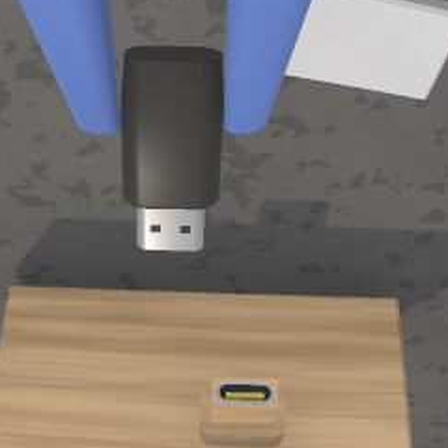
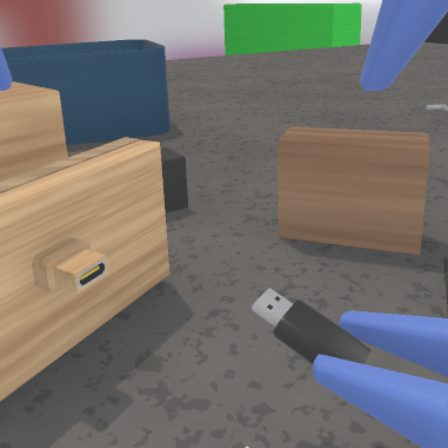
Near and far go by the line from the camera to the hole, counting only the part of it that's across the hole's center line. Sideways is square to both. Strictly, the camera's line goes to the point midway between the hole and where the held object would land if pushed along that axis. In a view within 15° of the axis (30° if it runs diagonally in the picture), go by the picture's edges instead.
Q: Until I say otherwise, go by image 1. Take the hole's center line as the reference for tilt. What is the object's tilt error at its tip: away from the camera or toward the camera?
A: The tip is off by 22° toward the camera.
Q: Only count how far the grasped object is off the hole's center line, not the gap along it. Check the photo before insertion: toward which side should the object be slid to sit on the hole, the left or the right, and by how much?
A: The right, 11.3 mm
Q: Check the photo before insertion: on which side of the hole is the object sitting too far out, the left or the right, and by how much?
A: The left, 11.3 mm
